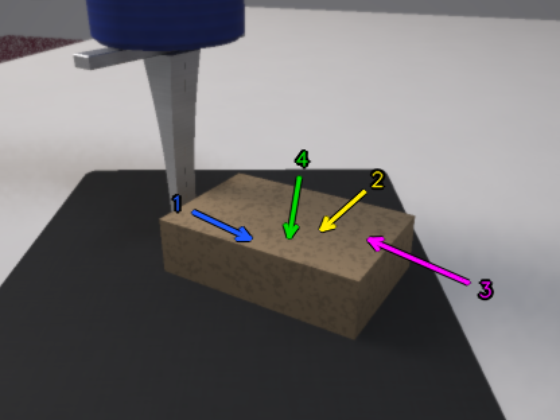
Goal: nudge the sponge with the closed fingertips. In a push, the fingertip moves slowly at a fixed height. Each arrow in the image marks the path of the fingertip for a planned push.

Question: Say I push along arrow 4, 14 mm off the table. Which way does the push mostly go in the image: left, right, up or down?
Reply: down

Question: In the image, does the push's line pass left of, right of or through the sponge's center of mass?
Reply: Through it

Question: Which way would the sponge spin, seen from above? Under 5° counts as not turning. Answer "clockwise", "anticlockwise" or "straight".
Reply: straight
